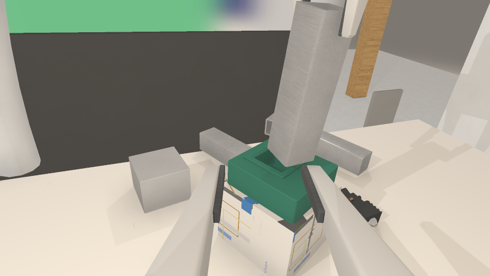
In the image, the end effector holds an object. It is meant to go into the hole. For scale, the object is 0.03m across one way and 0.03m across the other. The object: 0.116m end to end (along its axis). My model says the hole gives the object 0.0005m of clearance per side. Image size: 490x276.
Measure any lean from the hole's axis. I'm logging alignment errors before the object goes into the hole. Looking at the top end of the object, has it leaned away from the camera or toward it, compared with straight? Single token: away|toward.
toward

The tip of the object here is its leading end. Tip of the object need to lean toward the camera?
Yes

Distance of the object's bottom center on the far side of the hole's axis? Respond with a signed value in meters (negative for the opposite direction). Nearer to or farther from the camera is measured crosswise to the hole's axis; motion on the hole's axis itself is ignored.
-0.0125

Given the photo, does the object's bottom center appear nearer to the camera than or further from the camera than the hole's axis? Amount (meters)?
nearer, 0.0125 m

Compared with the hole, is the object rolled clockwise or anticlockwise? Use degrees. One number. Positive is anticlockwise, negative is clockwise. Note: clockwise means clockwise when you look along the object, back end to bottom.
-20

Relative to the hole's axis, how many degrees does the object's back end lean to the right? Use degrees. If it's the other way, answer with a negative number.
5

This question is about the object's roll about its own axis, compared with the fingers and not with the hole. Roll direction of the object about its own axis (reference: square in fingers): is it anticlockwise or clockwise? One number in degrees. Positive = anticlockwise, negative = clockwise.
-8

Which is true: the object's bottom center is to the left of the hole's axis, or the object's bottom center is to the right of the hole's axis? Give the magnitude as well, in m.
right, 0.0104 m

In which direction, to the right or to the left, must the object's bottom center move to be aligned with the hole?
left
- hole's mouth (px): (277, 156)
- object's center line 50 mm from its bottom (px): (303, 100)
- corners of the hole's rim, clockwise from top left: (253, 156), (274, 144), (301, 157), (281, 170)
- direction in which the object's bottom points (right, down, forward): [-0.12, 0.83, 0.54]
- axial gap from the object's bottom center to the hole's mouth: 0.0130 m
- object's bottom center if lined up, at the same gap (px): (279, 144)
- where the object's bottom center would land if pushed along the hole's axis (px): (288, 165)
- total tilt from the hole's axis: 5 degrees
